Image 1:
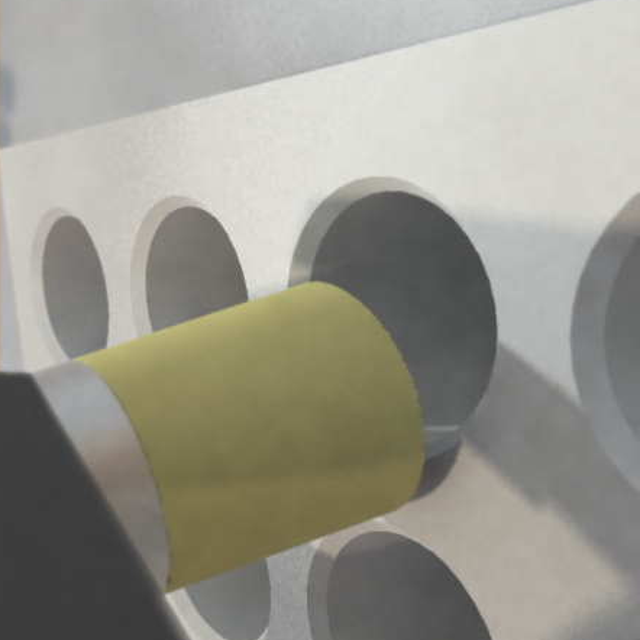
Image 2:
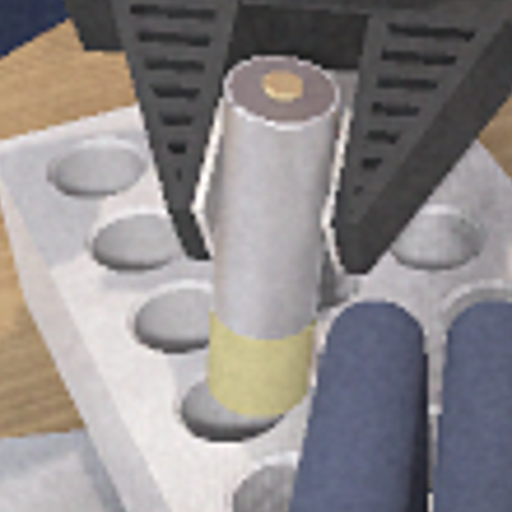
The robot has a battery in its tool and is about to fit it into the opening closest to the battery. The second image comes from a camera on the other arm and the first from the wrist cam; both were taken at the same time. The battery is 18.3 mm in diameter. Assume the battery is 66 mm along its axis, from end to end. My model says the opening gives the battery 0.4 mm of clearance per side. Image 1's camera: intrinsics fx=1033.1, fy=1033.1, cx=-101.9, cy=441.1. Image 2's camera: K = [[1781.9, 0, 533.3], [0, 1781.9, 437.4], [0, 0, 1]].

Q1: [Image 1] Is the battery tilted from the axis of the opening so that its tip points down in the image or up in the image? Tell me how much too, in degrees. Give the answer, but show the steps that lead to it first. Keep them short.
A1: Tip at (344, 397)
10 mm back along its center line: (225, 438)
If it were straight, that would be at (229, 423)
The difference has a component of 14.2 px down in the image
At about 13.58 px/mm, that's 14.2 / 13.58 = 1.0 mm
Its back end leans asin(1.0 / 10) = 6° that way, so its tip points up in the image
Answer: up, 6 degrees

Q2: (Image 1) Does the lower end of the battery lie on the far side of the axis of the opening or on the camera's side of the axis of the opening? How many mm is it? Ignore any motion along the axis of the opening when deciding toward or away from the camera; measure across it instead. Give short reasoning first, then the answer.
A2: Image 1: tip at (344, 397), opening at (378, 322)
Image 2: tip at (257, 382), opening at (231, 401)
Let g be the gap along the axis, d the offset away from image 1's camera, and s the offset downward in image 1
s ≈ 4.9 mm
In image 1 it looks 3.3 mm out along the axis: 0.77 g + 0.64 d - 0.02 s = 3.3
In image 2 it looks 2.8 mm out along the axis: 0.73 g - 0.6 d + 0.33 s = 2.8
Solving: g = 3.0 mm, d = 1.7 mm
Answer: far side, 1.7 mm

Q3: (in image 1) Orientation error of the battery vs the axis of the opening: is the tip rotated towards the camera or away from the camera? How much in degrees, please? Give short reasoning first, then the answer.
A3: Tip at (344, 397)
10 mm back along its center line: (225, 438)
If it were straight, that would be at (229, 423)
The difference has a component of 9.6 px away from the camera
At about 7.51 px/mm, that's 9.6 / 7.51 = 1.3 mm
Its back end leans asin(1.3 / 10) = 7° that way, so its tip points towards the camera
Answer: towards, 7 degrees

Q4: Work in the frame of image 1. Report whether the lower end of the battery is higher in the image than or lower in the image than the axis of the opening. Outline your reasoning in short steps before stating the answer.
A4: Tip at (344, 397), opening at (378, 322)
Gap along the axis ≈ 3.0 mm
Pushed straight in, it lands at (377, 389)
Its miss has a component of 65.4 px down in the image
Scale that way ≈ 13.25 px/mm
Offset = 65.4 / 13.25 = 4.9 mm
Answer: lower

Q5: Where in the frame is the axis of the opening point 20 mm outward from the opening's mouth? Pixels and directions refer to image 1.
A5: (141, 372)

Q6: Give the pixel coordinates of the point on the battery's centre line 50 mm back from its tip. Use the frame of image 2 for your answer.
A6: (276, 165)

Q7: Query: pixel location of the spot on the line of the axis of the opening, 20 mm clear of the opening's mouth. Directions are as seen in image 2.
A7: (218, 318)

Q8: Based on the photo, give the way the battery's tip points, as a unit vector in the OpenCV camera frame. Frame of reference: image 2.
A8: [-0.17, 0.68, 0.71]

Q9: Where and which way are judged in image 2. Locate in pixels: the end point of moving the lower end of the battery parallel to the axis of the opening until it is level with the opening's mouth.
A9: (259, 394)

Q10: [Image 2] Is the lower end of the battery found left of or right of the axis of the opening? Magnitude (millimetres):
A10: right, 5.1 mm

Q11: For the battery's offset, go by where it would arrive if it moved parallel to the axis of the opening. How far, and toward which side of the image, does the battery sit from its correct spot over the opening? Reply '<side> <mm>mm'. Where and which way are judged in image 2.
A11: right 5.1mm
